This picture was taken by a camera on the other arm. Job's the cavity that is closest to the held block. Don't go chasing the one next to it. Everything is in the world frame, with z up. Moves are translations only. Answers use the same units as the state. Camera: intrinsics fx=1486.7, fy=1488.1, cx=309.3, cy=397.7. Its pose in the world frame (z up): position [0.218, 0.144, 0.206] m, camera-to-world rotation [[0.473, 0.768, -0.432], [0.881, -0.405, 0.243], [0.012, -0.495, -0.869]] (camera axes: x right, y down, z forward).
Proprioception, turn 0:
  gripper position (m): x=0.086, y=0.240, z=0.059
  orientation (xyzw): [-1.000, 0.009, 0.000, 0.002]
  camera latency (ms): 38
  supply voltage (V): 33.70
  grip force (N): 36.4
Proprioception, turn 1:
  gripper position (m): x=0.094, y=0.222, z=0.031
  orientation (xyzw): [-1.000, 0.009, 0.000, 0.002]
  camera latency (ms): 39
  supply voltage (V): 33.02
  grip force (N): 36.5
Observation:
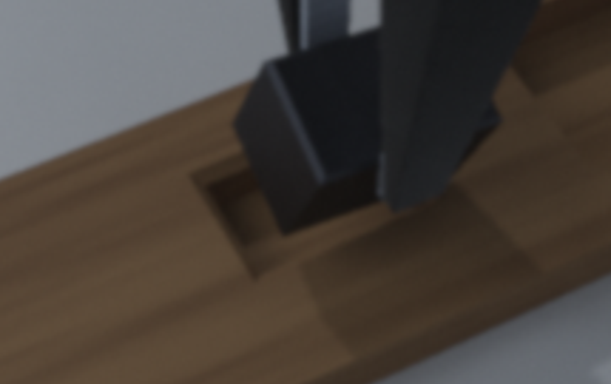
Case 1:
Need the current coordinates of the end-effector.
x=0.094, y=0.222, z=0.031
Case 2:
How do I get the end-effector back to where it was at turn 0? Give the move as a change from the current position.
x=-0.008, y=0.018, z=0.028
